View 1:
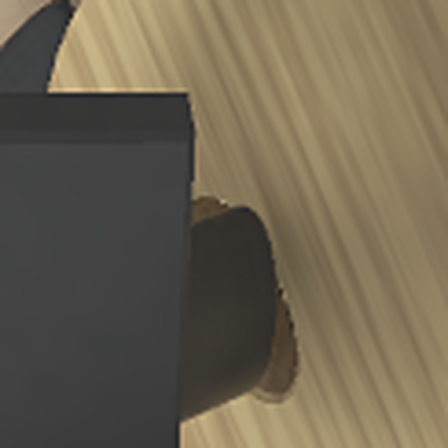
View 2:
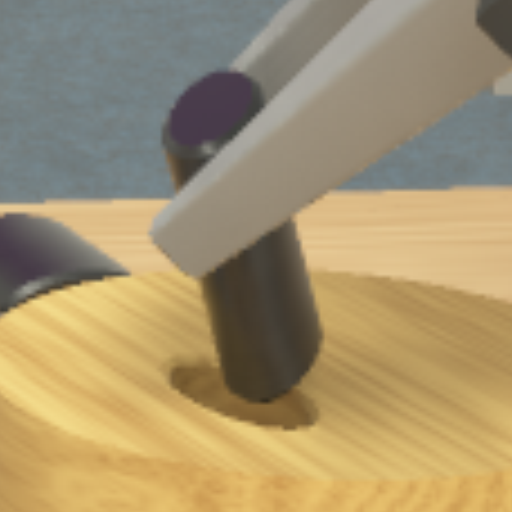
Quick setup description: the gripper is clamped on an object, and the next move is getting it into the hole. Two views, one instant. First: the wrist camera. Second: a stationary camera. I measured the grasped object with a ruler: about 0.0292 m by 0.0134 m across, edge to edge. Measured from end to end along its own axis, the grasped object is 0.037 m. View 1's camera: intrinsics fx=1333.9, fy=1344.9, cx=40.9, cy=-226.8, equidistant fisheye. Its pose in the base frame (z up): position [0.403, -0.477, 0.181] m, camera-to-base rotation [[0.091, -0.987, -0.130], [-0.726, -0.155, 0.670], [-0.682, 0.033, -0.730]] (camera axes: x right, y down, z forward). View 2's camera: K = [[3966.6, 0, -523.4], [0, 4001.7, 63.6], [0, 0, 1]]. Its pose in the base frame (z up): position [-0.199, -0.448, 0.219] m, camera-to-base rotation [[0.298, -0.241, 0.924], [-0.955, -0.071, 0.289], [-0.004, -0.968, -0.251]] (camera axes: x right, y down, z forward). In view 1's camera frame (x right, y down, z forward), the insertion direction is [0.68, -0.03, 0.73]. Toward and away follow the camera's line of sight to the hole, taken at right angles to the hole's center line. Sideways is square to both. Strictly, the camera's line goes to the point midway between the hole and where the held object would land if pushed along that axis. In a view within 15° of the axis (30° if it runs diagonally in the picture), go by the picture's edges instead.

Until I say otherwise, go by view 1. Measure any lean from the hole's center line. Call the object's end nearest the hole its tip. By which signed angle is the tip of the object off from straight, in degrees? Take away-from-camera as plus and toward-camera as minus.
-16°

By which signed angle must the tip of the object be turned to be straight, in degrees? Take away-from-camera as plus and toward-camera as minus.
+16°

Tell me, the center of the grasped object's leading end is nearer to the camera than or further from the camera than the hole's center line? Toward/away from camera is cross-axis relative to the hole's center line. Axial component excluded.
Nearer

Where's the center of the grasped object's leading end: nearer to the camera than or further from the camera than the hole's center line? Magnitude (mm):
Nearer, 5.2 mm

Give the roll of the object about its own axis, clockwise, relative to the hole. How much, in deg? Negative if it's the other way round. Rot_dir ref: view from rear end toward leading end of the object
+37
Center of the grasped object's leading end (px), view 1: (249, 299)
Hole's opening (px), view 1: (236, 299)
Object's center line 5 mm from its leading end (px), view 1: (219, 312)
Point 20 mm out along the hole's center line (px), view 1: (142, 351)
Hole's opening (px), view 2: (238, 391)
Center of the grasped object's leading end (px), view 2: (274, 360)
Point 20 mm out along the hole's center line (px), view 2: (245, 247)
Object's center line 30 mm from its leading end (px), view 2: (222, 156)
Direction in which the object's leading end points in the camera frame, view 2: [0.29, 0.92, 0.28]
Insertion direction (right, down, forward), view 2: [0.00, 0.97, 0.25]
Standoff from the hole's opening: 3.8 mm
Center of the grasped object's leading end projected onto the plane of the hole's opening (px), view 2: (273, 386)
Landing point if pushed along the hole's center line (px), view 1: (265, 290)

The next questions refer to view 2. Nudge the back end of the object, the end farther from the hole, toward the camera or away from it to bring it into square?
Away from it

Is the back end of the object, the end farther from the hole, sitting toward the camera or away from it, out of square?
Toward the camera
